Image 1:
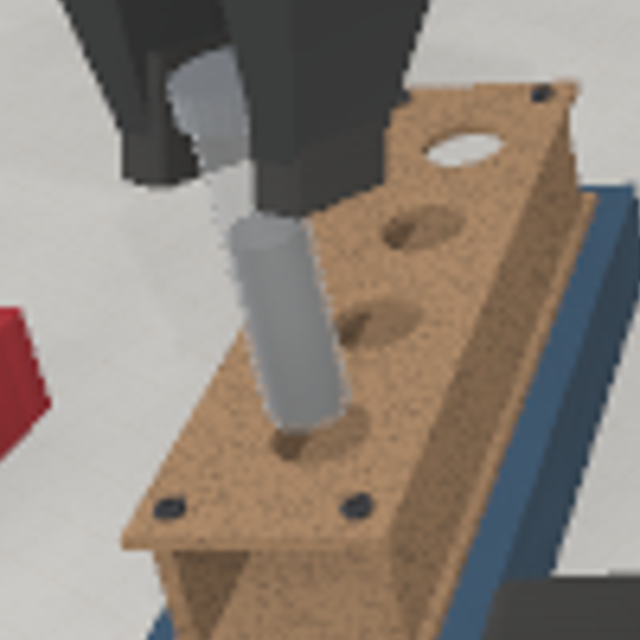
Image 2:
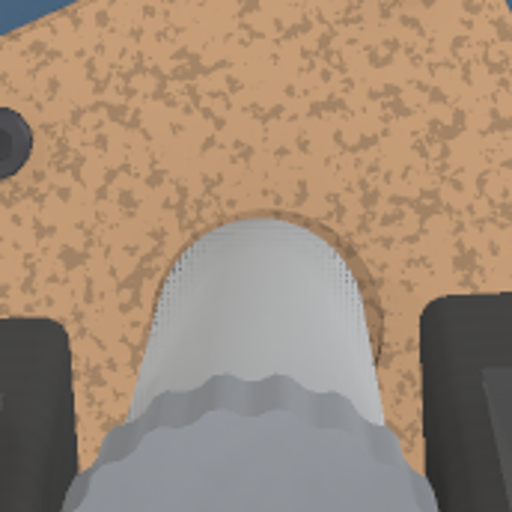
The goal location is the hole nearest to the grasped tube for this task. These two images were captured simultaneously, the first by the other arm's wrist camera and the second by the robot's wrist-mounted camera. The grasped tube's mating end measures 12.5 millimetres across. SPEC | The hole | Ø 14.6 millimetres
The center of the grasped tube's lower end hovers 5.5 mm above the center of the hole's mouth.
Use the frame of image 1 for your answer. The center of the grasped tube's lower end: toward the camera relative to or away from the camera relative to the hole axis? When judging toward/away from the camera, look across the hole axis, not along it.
toward
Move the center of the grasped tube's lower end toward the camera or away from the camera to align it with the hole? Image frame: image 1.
away
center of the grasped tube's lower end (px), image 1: (309, 408)
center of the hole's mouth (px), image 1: (322, 432)
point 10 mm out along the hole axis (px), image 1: (308, 376)
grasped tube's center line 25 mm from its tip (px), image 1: (273, 262)
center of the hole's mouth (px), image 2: (266, 326)
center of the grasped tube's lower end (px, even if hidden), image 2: (260, 320)
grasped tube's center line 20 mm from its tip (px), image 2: (257, 398)
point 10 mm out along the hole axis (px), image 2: (265, 361)
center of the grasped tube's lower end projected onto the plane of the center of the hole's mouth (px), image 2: (261, 302)
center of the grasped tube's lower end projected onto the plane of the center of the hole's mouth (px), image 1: (317, 439)
